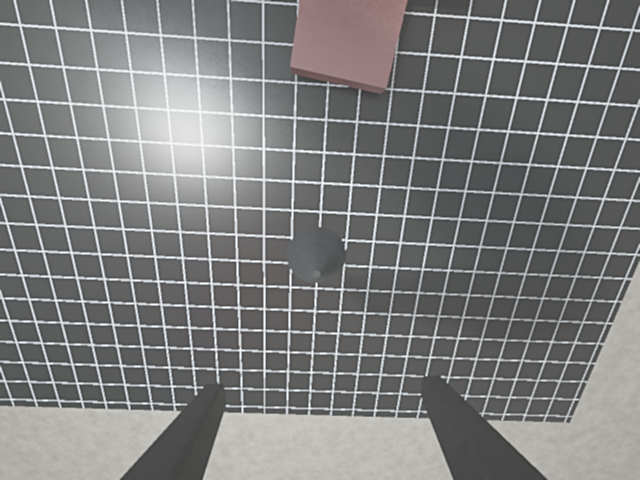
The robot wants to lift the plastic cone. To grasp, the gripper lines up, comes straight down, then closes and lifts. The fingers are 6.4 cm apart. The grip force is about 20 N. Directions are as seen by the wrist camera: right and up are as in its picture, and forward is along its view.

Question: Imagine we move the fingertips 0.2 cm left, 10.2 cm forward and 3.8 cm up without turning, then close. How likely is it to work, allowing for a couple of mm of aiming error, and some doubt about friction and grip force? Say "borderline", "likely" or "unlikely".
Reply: borderline

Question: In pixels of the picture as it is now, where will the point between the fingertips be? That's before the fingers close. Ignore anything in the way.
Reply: (318, 255)

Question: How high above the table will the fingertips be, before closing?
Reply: 0.3 cm
